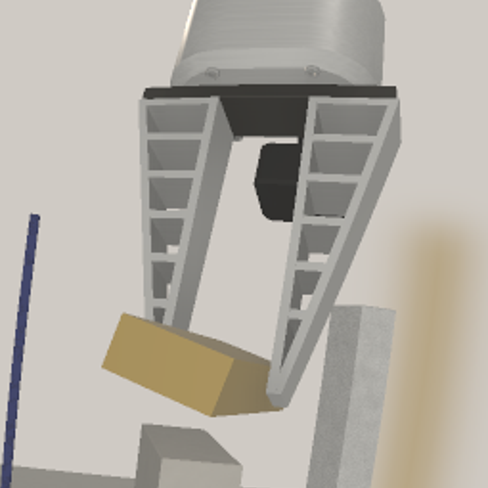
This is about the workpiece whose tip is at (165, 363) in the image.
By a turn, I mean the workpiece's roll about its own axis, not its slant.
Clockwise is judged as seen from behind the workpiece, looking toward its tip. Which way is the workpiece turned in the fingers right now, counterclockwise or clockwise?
counterclockwise

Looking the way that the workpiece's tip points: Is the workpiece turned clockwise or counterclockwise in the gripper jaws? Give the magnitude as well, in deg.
counterclockwise, 16 degrees

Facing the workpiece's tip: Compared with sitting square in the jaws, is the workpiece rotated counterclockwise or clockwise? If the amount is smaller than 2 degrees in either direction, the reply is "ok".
clockwise

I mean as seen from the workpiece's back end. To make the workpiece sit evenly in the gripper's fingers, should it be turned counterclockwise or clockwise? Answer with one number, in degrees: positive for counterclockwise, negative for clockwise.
-16

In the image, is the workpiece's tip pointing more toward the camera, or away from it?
toward
